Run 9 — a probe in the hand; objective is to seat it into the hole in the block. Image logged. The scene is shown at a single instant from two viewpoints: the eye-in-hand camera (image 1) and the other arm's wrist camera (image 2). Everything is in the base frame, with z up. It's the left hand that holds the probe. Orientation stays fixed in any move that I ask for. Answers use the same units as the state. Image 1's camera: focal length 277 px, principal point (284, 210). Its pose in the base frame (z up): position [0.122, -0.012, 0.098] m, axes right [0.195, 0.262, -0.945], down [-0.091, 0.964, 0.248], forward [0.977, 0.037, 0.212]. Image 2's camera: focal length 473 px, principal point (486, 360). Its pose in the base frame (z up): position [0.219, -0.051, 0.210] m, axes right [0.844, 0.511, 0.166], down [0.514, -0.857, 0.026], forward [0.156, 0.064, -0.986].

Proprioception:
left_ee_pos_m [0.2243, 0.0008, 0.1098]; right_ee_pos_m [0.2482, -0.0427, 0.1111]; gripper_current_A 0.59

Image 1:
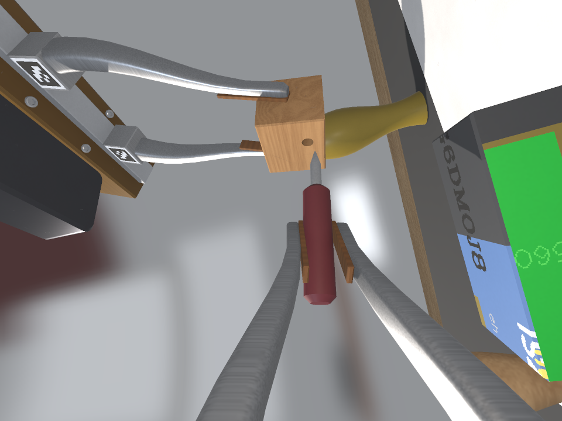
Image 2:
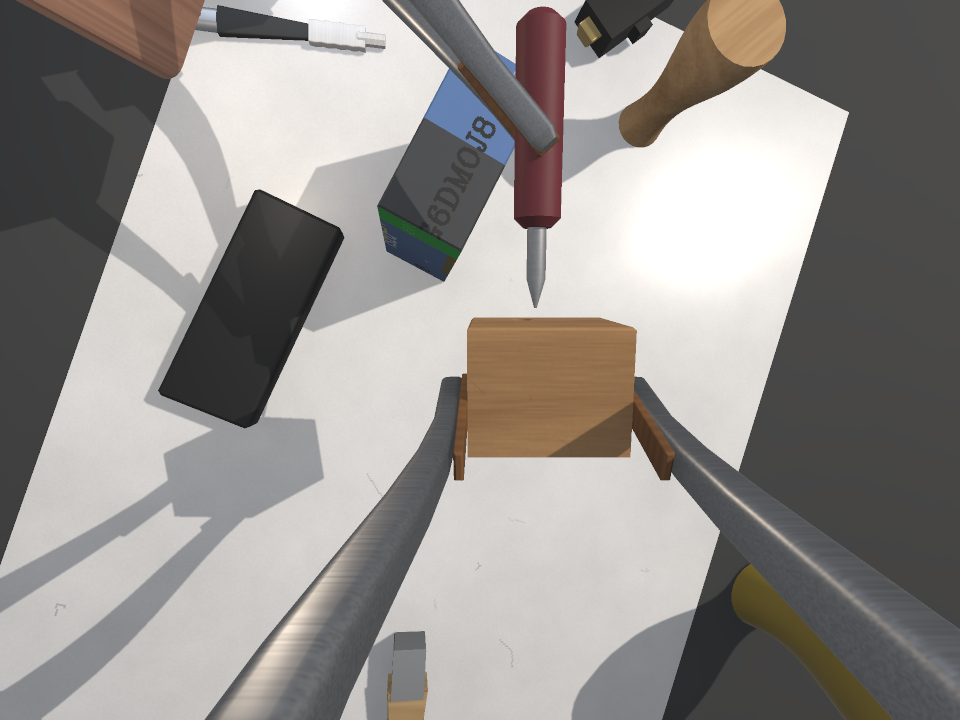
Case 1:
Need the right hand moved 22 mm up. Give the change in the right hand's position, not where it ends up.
[0.0000, 0.0000, 0.0220]
